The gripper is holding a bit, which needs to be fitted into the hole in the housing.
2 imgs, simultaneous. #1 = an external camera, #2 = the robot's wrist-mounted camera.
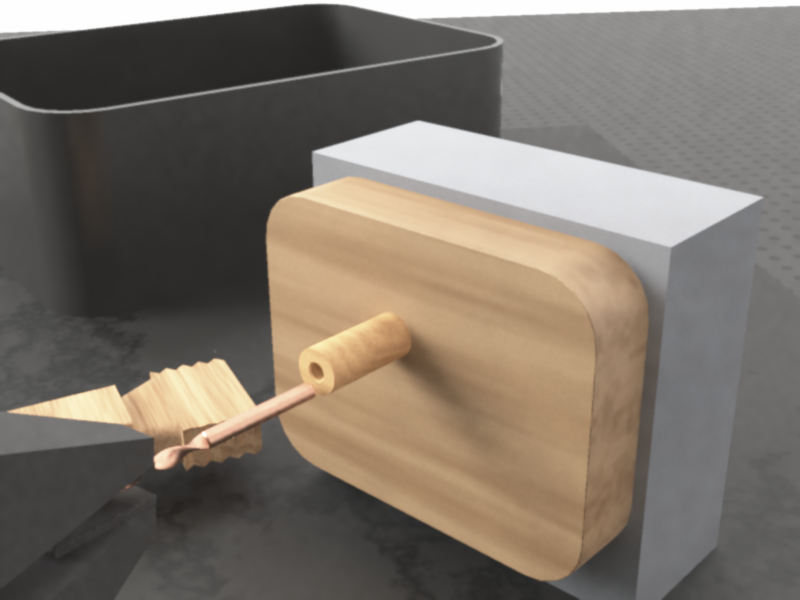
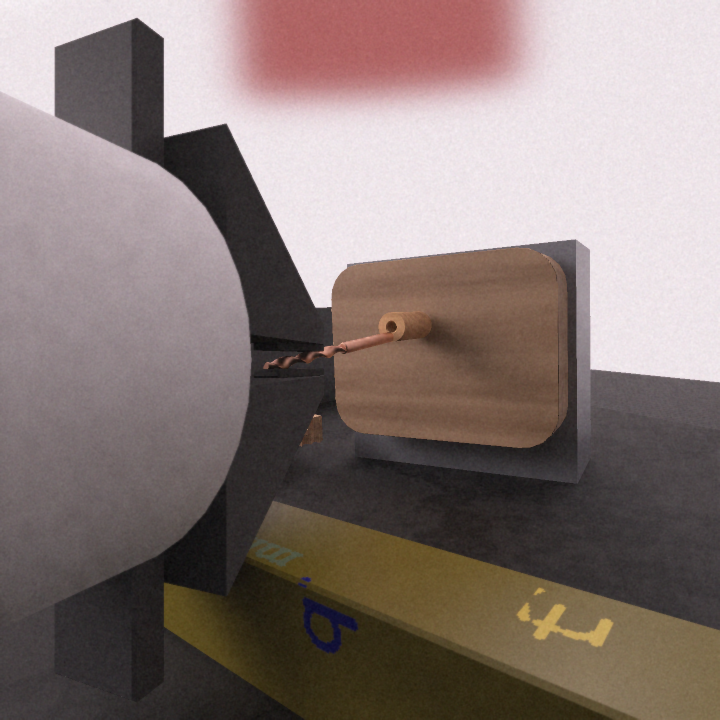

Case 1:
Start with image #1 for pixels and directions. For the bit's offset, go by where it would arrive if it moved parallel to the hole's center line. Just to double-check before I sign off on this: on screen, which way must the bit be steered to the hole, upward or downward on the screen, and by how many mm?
Upward, 2.5 mm
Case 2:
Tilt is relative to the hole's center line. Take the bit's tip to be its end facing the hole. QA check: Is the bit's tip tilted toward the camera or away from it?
The tip is tilted 10° toward the camera.
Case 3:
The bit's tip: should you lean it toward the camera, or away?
away
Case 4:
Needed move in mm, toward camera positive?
1.7 mm
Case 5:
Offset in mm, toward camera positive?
-1.7 mm
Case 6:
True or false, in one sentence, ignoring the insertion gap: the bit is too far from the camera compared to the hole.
True, it is too far from the camera.
